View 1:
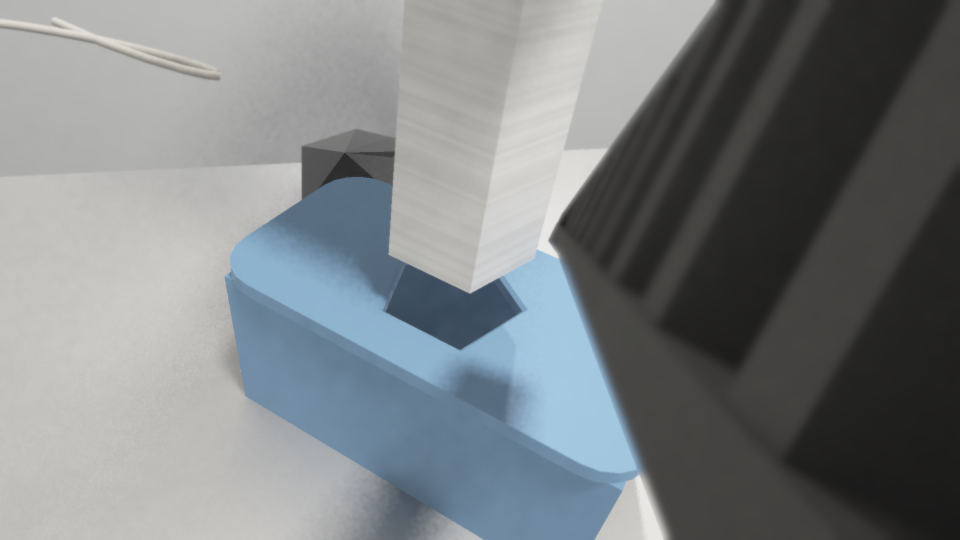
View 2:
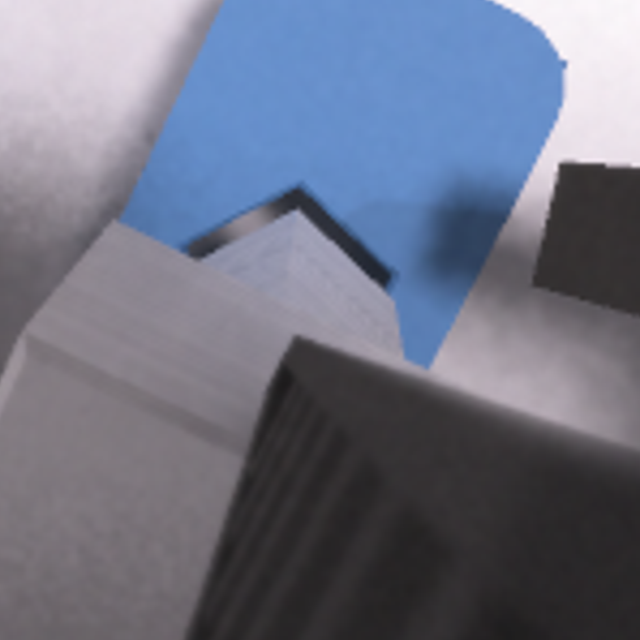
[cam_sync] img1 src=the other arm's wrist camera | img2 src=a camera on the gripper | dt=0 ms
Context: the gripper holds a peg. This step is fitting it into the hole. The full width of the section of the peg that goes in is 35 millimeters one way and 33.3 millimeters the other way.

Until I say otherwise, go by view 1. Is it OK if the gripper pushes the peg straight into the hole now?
Yes. It's lined up and straight, so slide it straight in.
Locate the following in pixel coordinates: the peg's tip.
(460, 241)
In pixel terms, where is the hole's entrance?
(452, 292)
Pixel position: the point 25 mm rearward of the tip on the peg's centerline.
(474, 151)
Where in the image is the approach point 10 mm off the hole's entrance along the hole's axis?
(456, 263)
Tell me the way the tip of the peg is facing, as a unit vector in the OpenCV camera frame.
[-0.14, 0.75, 0.65]
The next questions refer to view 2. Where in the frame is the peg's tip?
(281, 320)
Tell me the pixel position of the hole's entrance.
(284, 294)
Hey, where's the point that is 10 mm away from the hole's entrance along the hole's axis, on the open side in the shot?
(282, 309)
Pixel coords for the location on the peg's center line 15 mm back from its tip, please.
(277, 345)
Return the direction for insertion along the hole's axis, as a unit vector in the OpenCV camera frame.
[0.05, -0.14, 0.99]
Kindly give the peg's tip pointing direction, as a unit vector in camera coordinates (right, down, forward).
[0.05, -0.13, 0.99]
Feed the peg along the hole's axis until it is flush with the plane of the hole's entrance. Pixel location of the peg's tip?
(285, 294)
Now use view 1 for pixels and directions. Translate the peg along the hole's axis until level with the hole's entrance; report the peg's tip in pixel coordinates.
(452, 292)
